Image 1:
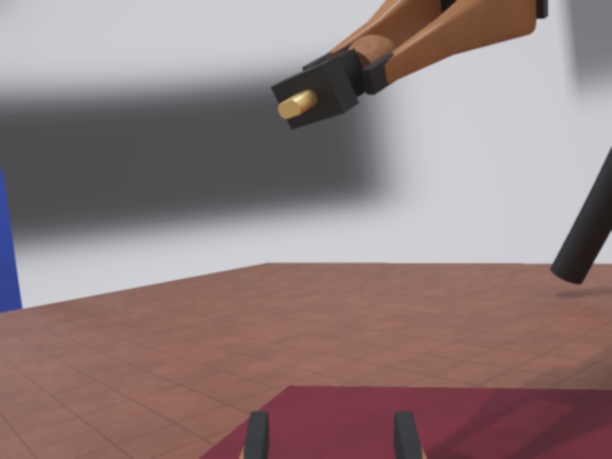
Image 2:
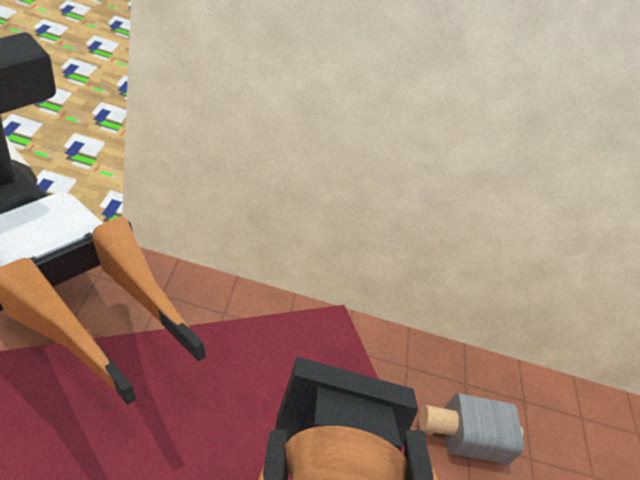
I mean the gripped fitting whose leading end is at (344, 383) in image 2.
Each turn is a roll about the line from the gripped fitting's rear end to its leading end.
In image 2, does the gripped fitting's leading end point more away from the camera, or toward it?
Away
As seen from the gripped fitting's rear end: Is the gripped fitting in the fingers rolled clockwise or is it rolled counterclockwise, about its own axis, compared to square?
Clockwise
